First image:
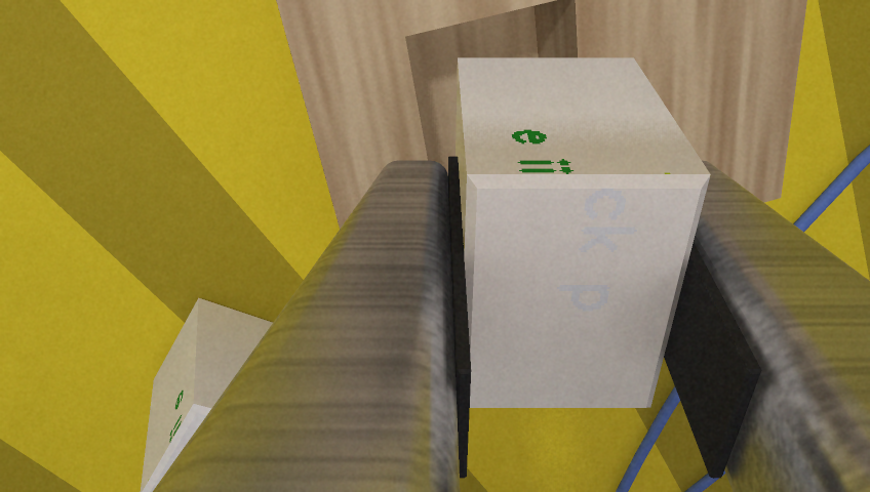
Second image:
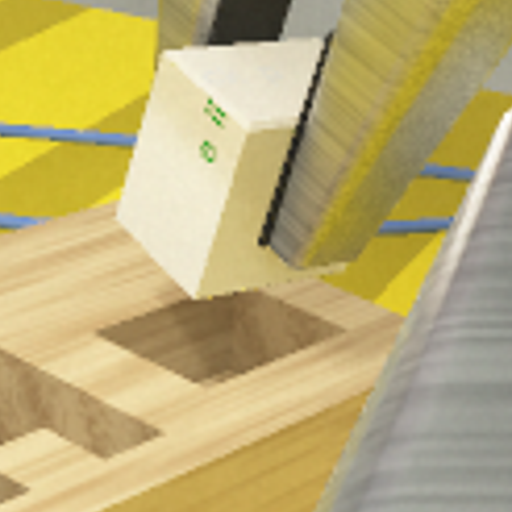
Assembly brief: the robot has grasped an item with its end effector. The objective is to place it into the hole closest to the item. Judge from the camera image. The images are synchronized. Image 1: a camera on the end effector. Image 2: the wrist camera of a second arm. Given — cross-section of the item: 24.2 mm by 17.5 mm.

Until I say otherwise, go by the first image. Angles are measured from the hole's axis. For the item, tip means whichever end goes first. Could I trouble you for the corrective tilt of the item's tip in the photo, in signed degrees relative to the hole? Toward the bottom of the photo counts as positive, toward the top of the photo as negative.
+3°
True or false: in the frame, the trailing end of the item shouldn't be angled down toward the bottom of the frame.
True
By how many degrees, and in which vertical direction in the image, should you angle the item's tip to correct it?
3° down
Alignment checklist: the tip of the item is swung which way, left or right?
right
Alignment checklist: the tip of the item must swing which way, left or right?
left
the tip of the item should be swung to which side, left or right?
left
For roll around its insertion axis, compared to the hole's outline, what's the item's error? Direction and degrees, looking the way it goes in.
Clockwise 9°
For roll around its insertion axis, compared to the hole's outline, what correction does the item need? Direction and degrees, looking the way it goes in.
Counterclockwise 9°
